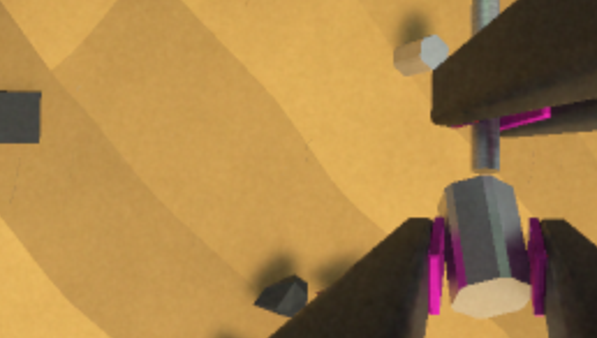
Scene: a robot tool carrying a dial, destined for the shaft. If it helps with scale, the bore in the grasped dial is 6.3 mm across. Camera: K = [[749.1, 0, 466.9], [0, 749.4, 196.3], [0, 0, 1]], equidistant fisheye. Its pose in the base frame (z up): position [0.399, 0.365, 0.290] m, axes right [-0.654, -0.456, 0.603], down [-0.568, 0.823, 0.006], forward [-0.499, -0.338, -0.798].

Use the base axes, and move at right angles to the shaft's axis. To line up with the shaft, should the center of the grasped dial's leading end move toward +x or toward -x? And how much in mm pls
1 mm -x

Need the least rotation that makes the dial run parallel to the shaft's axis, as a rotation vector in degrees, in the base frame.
[-22, -13, 9]

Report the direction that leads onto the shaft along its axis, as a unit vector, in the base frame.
[0.48, -0.87, -0.13]

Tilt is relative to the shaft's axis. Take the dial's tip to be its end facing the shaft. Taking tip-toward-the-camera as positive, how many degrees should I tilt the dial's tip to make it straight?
26 degrees

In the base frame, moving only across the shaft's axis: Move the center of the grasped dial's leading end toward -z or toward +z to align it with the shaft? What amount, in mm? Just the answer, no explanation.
1 mm +z

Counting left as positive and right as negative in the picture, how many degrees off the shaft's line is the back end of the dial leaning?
-8°

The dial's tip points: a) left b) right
a

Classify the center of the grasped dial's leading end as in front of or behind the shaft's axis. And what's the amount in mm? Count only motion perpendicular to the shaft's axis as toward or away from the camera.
Hard to tell from this view: somewhere between 2 mm in front and 9 mm behind. A closer look or another angle would help.
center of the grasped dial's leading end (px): x=475, y=197
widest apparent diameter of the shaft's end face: 30 px
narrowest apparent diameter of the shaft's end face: 6 px
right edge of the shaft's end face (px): x=499, y=171
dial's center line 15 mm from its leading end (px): x=486, y=262
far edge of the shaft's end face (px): x=485, y=174
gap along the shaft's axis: 5 mm
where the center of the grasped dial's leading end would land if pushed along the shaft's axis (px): x=476, y=171
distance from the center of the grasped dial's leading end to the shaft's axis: 2 mm
